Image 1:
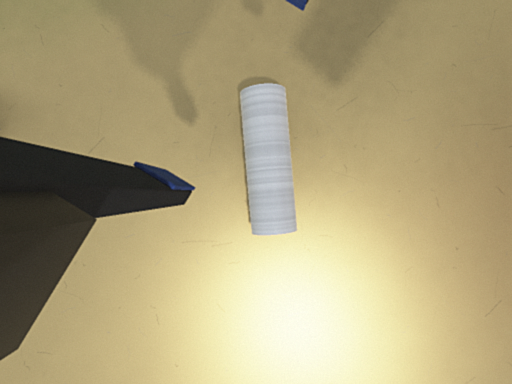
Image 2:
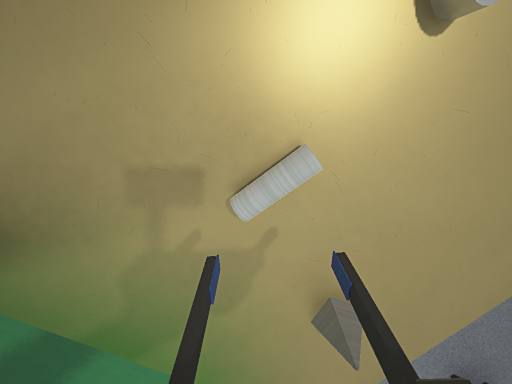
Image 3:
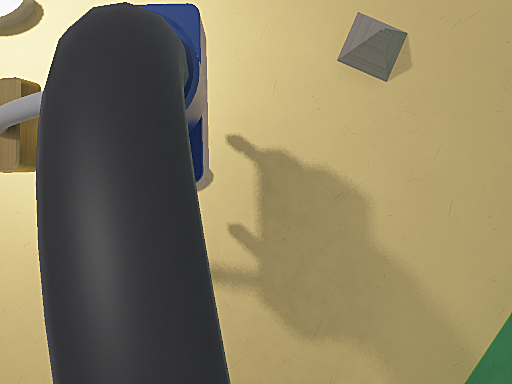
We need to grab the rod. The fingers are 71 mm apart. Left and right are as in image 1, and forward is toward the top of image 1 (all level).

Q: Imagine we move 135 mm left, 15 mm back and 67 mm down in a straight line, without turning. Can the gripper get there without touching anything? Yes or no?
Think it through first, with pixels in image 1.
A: Path of the gripper's tip: [234, 90] to [5, 156]
Height above the table: 93 mm to 25 mm
Nothing is in the way.
Answer: Yes
